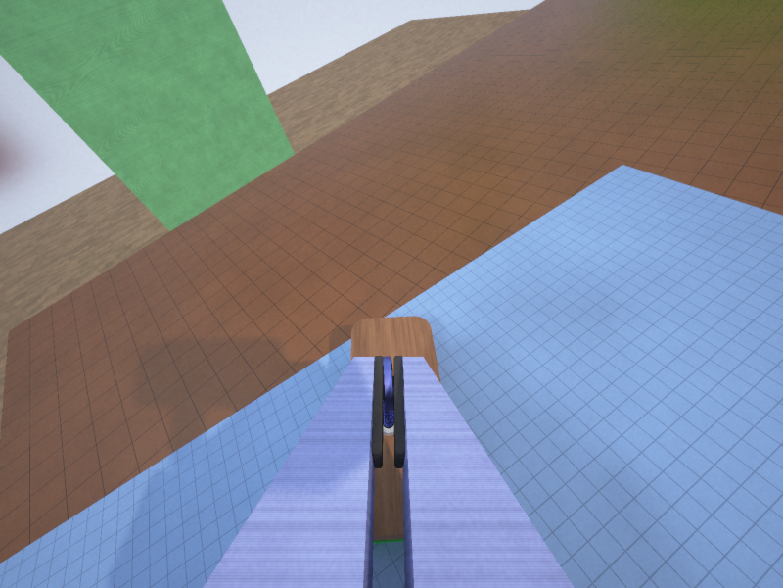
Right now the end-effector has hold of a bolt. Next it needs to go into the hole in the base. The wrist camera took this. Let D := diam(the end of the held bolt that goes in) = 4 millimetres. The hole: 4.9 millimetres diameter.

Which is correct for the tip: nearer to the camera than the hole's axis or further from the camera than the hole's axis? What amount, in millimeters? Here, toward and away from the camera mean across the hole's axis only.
5 mm nearer
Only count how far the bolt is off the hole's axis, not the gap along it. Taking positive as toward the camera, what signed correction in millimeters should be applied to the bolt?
-5 mm
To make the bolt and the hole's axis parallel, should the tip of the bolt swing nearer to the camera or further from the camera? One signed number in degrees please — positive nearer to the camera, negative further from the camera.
0
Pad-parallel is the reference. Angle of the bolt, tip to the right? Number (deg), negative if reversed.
0
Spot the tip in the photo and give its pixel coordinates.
(388, 422)
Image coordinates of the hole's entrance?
(388, 422)
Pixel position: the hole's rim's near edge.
(388, 428)
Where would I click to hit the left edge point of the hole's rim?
(382, 422)
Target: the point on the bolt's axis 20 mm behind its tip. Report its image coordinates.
(388, 399)
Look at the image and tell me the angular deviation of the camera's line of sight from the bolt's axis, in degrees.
19
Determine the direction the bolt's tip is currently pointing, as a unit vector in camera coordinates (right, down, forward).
[0.00, 0.66, 0.76]
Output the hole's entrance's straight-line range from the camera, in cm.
13.7 cm
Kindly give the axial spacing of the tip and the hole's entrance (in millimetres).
16
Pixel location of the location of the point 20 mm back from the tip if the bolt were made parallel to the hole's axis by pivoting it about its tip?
(388, 399)
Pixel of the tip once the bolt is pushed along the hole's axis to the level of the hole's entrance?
(388, 436)
